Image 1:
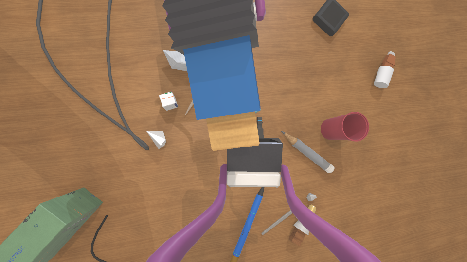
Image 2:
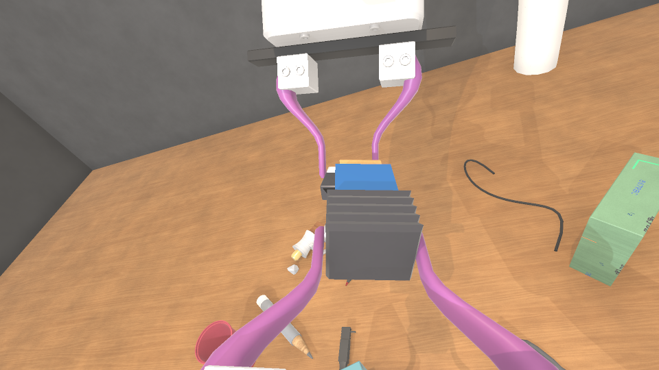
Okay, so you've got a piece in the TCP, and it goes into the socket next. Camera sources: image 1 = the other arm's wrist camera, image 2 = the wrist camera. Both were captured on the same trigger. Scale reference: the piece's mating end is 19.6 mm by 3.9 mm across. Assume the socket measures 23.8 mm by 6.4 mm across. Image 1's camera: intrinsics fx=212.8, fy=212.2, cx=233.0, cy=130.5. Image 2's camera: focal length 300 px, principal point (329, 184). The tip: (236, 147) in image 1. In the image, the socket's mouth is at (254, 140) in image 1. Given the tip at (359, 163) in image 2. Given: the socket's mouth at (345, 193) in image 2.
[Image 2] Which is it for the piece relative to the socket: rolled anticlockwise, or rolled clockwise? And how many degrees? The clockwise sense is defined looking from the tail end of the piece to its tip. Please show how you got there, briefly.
Across its tip, its midline runs from (341, 162) to (378, 163)
Matched to the socket, that would run from (341, 165) to (378, 161)
So it's rolled about 8° clockwise
=> 8° clockwise

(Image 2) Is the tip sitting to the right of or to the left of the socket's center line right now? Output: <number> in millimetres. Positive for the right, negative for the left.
3.0

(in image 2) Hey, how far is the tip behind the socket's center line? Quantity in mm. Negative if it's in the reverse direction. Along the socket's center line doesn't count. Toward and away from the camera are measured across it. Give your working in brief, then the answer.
Image 2: tip at (359, 163), socket at (345, 193)
Image 1: tip at (236, 147), socket at (254, 140)
Let g be the gap along the axis, d the offset away from image 2's camera, and s the offset to the right in image 2
s ≈ 3.0 mm
In image 2 it looks -16.0 mm out along the axis: 0.55 g + 0.83 d - 0.01 s = -16.0
In image 1 it looks -3.2 mm out along the axis: 0.97 g + 0.25 d + 0.05 s = -3.2
Solving: g = 1.8 mm, d = -20.4 mm
=> -20.4

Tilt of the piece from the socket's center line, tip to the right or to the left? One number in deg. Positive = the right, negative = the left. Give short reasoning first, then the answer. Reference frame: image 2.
Tip at (359, 163)
50 mm back along its center line: (369, 235)
If it were straight, that would be at (343, 228)
The difference has a component of 27.0 px to the right
At about 2.92 px/mm, that's 27.0 / 2.92 = 9.2 mm
Its tail end leans asin(9.2 / 50) = 11° that way, so its tip points to the left
=> -11

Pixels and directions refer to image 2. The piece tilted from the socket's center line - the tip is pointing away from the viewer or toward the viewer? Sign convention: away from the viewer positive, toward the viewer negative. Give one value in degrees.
-1
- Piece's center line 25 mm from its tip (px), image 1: (226, 85)
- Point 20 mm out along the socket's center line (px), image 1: (255, 99)
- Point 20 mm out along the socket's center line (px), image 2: (338, 215)
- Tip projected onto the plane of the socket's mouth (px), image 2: (360, 161)
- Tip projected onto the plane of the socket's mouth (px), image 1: (236, 151)

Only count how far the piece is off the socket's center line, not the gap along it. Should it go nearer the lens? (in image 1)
No

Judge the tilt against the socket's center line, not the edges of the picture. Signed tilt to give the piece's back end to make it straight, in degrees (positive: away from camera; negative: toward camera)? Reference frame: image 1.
-4°

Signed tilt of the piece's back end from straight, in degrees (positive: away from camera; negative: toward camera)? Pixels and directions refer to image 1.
+4°
